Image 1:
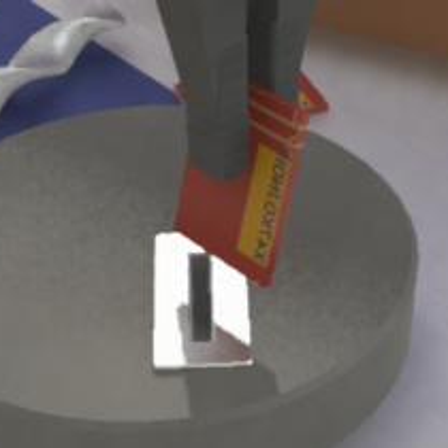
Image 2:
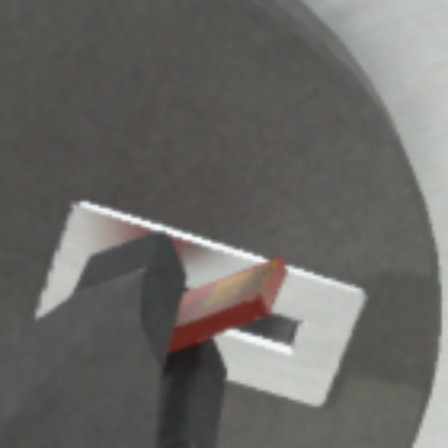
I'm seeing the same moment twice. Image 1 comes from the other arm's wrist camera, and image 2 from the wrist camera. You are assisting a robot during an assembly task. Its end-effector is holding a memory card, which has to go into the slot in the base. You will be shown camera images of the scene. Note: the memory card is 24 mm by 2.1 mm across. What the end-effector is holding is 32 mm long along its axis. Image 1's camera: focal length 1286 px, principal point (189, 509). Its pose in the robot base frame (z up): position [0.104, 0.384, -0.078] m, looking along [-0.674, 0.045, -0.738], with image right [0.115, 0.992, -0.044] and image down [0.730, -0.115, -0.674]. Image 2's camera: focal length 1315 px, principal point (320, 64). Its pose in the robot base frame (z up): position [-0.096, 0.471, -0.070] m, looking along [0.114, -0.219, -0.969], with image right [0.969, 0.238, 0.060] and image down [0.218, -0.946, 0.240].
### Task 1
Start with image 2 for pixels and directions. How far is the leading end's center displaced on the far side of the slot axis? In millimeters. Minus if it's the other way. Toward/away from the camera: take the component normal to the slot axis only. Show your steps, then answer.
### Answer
Image 2: leading end at (193, 298), slot at (201, 308)
Image 1: leading end at (220, 258), slot at (200, 294)
Let g be the gap along the axis, d the offset away from image 2's camera, and s the offset to the right in image 2
s ≈ -1.1 mm
In image 2 it looks -1.2 mm out along the axis: 0.41 g + 0.91 d + 0.01 s = -1.2
In image 1 it looks 6.4 mm out along the axis: 0.79 g - 0.15 d - 0.6 s = 6.4
Solving: g = 6.5 mm, d = -4.2 mm
So: -4.2
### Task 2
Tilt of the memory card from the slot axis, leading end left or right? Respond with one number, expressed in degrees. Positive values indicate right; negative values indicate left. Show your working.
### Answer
Leading end at (193, 298)
10 mm back along its center line: (181, 311)
If it were straight, that would be at (190, 334)
The difference has a component of 9.9 px left
At about 8.77 px/mm, that's 9.9 / 8.77 = 1.1 mm
Its back end leans asin(1.1 / 10) = 6° that way, so its leading end points right
So: 6
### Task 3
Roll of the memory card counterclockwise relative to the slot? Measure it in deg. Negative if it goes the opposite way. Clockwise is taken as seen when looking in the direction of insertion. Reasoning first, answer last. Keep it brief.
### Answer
Across its leading end, its midline runs from (190, 289) to (196, 306)
Matched to the slot, that would run from (196, 289) to (190, 306)
So it's rolled about 41° counterclockwise
So: 41
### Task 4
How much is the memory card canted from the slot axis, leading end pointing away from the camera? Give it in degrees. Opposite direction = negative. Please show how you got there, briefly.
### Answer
Leading end at (193, 298)
10 mm back along its center line: (181, 311)
If it were straight, that would be at (190, 334)
The difference has a component of 20.4 px towards the camera
At about 8.08 px/mm, that's 20.4 / 8.08 = 2.5 mm
Its back end leans asin(2.5 / 10) = 14° that way, so its leading end points away from the camera
So: 14
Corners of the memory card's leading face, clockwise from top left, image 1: (173, 230), (181, 229), (269, 286), (261, 289)
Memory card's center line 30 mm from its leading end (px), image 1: (253, 97)
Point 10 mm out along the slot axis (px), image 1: (198, 250)
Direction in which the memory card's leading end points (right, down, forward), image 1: [-0.17, 0.78, 0.60]
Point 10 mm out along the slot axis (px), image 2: (199, 343)
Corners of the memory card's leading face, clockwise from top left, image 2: (98, 324), (281, 254), (288, 271), (104, 340)
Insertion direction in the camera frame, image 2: [-0.06, -0.24, 0.97]
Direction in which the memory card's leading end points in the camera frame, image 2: [0.03, 0.02, 1.00]
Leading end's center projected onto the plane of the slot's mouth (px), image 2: (194, 277)
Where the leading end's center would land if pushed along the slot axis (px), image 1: (221, 286)
